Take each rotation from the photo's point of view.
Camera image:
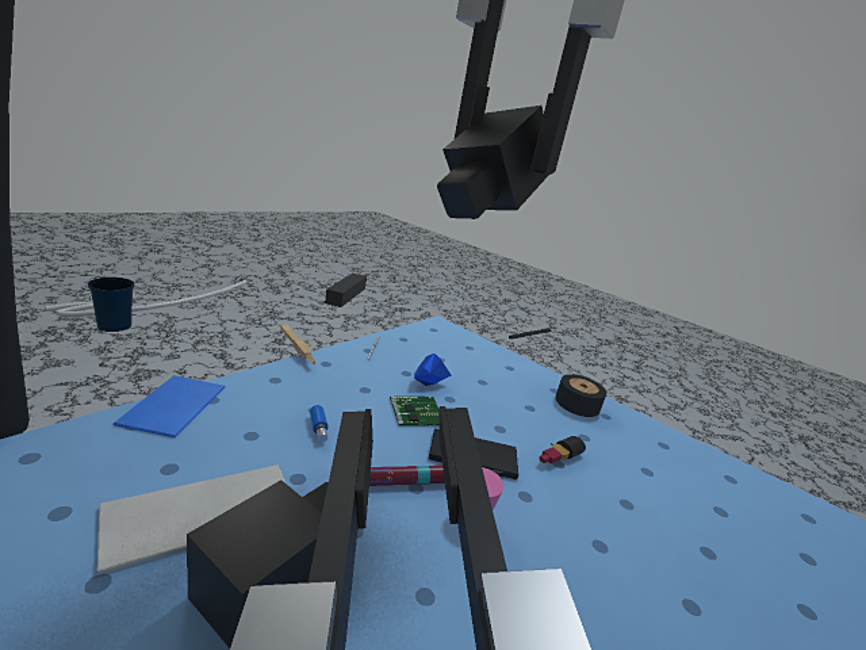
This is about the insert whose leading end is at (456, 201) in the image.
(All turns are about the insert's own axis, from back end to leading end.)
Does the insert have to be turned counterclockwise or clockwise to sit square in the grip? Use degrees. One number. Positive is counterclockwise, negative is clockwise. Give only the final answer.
-14.6
